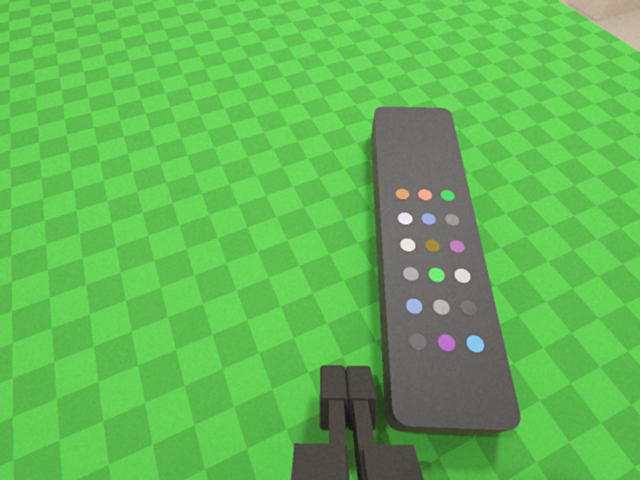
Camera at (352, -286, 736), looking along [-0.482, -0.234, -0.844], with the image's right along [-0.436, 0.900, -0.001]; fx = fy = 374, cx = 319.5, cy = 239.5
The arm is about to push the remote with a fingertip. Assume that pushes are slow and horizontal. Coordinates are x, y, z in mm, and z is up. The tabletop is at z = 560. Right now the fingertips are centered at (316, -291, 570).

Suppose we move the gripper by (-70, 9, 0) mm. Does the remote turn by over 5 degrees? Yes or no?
Yes
